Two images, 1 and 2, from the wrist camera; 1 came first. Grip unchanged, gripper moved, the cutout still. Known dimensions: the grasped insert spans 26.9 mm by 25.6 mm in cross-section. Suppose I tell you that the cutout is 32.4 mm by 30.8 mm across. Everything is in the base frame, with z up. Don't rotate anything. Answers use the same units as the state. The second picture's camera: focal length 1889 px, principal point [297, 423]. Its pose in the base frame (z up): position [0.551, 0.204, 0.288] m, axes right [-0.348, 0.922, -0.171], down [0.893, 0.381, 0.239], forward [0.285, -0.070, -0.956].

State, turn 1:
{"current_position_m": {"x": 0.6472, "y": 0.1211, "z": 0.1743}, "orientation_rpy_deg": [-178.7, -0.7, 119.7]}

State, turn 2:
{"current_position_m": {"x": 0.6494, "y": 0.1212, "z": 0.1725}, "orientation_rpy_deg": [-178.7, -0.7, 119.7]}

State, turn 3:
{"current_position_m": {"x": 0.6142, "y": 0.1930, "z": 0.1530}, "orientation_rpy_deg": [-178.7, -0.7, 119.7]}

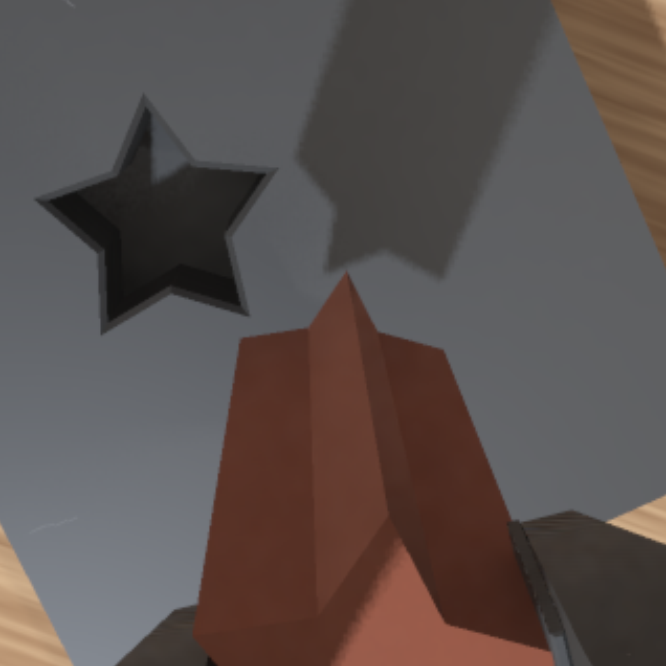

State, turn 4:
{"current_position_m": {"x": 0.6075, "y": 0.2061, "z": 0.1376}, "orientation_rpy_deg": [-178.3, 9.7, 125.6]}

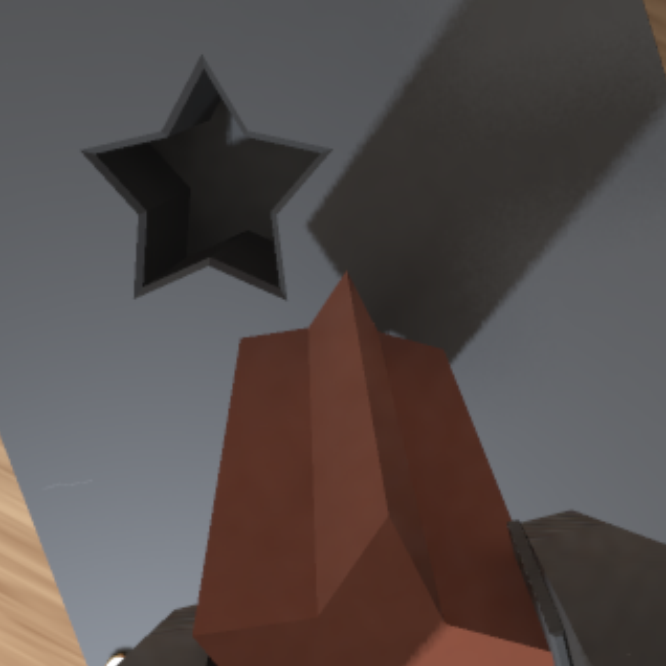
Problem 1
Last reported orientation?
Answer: [-178.3, 9.7, 125.6]
